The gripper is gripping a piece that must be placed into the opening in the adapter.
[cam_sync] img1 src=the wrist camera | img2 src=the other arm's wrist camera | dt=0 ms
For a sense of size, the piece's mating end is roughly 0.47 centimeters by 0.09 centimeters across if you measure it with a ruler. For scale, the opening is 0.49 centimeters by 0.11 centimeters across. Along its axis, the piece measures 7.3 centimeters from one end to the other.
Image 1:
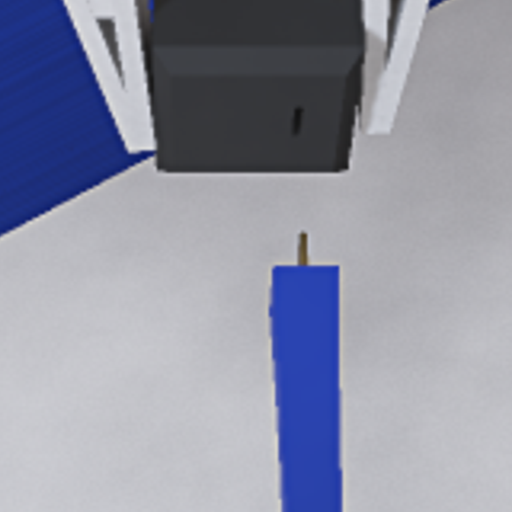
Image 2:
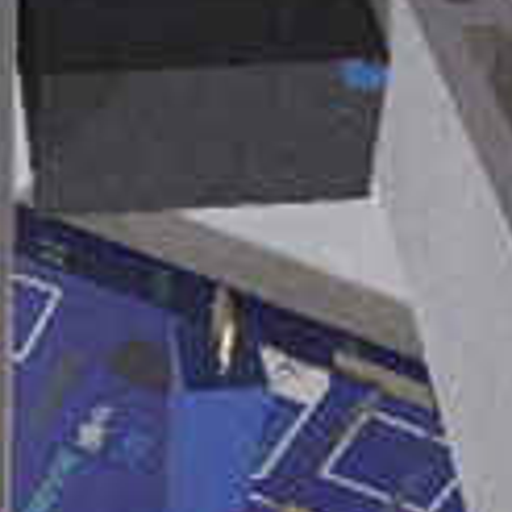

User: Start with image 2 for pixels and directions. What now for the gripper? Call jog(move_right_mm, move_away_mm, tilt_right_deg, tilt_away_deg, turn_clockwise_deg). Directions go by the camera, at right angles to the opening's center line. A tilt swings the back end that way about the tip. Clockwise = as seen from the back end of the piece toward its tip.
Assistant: jog(0.0, 0.0, 0, 0, 0)
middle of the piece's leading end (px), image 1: [302, 244]
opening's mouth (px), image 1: [297, 121]
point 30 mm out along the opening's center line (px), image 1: [304, 320]
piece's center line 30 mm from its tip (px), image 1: [309, 465]
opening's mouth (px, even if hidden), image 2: [245, 142]
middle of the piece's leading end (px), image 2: [225, 305]
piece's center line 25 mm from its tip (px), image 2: [204, 484]
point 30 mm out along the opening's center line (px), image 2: [216, 387]
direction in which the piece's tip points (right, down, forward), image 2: [0.01, -0.80, -0.59]
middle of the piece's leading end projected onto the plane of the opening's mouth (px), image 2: [245, 142]
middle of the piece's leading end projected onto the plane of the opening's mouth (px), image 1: [297, 121]
